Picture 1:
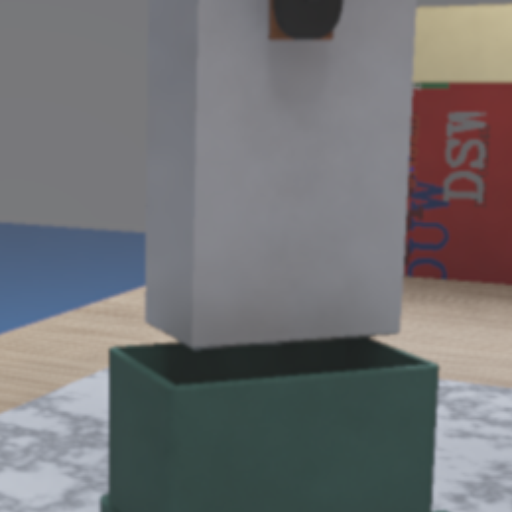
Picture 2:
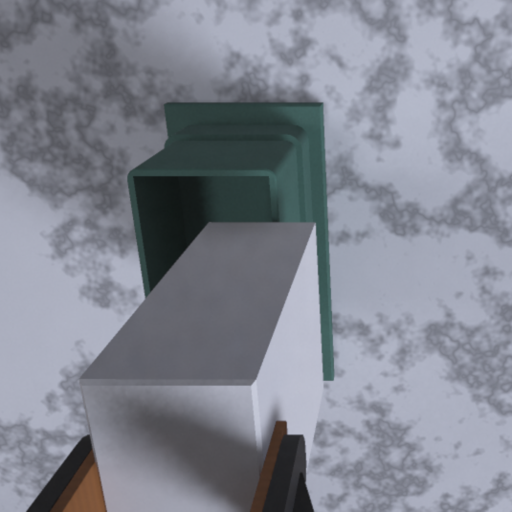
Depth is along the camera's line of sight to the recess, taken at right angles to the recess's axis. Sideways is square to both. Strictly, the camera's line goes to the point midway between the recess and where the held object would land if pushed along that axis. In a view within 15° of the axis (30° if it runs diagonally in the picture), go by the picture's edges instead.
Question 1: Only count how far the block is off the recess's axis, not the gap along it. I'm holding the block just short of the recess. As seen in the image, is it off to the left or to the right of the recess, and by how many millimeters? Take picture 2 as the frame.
To the right, 18.6 mm

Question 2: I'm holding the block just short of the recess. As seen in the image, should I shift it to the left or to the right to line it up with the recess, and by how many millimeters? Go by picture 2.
To the left, 18.6 mm

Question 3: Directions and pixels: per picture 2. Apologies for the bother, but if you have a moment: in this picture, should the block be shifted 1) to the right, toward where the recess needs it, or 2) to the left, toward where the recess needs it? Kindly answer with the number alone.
2
